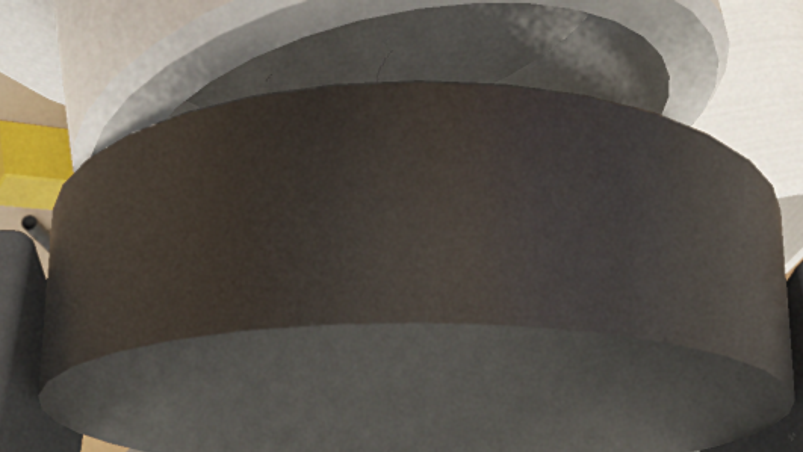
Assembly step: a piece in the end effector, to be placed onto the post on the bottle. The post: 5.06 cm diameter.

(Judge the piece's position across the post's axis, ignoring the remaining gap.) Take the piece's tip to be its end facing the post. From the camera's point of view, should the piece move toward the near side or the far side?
Toward the near side.
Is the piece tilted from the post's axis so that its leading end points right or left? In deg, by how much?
10.3 deg right
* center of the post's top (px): (404, 158)
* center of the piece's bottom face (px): (412, 252)
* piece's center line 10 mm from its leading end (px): (412, 371)
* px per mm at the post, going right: 12.7
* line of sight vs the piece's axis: 69.9 deg
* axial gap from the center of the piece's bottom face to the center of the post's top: 0.0064 m
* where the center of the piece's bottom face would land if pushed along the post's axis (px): (398, 179)
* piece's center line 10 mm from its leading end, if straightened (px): (434, 369)
